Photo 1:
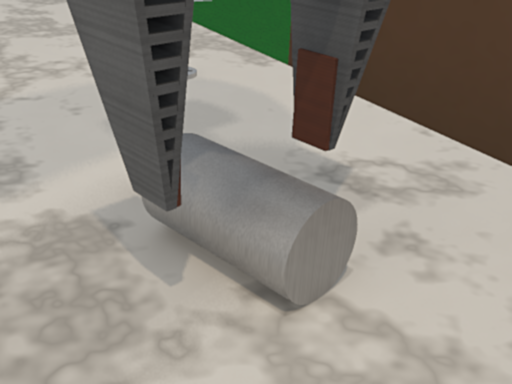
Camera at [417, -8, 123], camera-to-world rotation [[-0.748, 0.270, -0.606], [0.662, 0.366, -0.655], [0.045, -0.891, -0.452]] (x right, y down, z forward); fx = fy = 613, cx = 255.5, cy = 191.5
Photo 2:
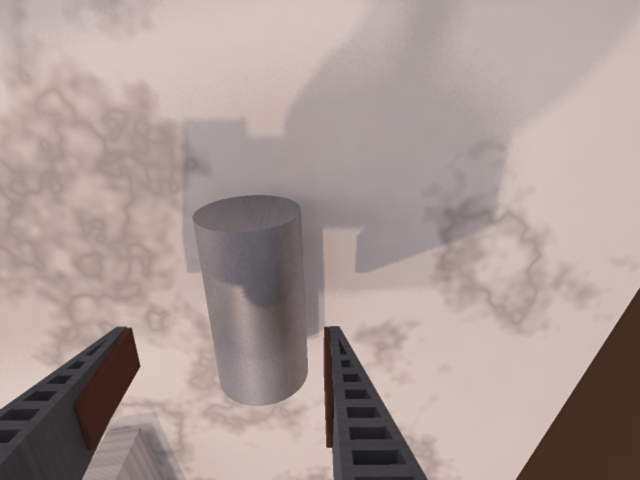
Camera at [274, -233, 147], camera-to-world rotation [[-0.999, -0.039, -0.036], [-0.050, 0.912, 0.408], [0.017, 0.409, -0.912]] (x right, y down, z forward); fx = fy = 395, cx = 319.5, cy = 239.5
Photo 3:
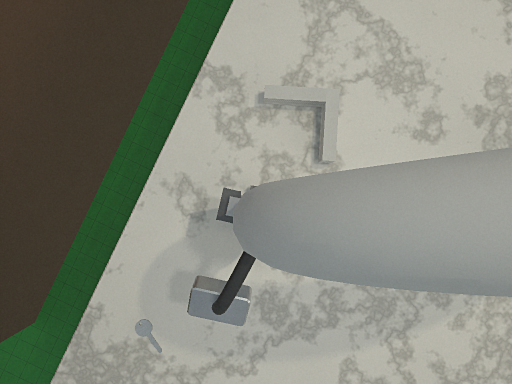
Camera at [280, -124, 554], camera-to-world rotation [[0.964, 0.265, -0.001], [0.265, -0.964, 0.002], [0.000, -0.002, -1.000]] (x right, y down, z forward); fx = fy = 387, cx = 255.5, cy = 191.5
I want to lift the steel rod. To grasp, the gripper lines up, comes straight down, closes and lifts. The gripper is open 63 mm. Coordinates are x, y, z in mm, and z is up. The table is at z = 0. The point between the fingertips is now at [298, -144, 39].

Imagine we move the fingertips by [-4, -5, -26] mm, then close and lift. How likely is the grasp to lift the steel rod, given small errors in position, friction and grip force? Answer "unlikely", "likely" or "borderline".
likely
